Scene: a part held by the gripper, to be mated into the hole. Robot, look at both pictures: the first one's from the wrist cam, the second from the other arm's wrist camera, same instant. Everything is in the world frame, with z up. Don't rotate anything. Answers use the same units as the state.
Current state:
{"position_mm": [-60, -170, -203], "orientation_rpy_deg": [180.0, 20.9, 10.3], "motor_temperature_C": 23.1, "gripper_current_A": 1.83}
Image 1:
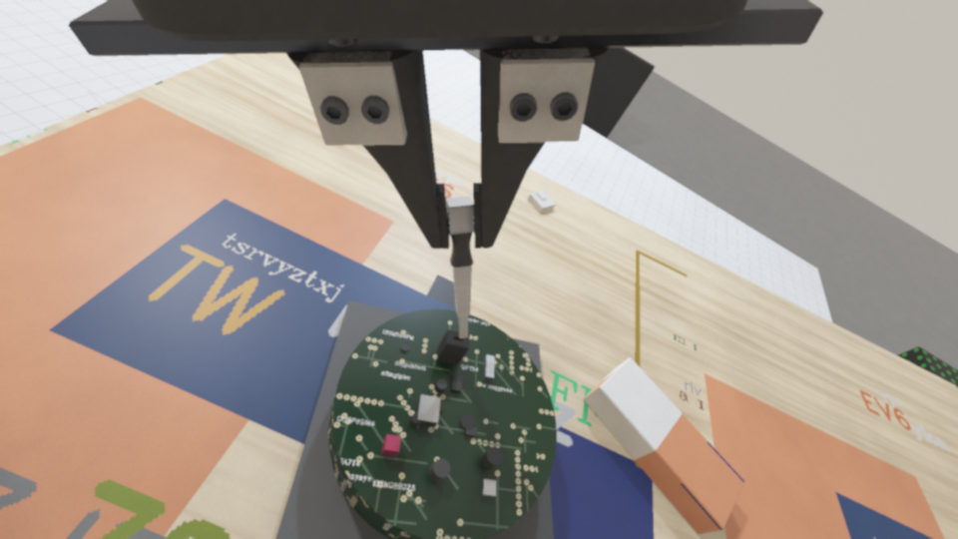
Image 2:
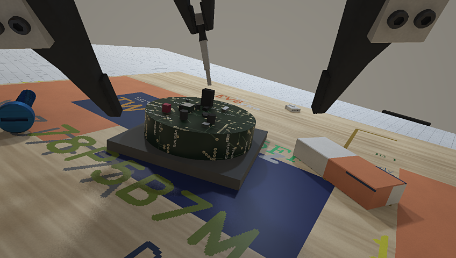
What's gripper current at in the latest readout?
1.83 A
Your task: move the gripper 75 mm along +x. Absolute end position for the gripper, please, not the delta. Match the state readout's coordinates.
[15, -170, -203]
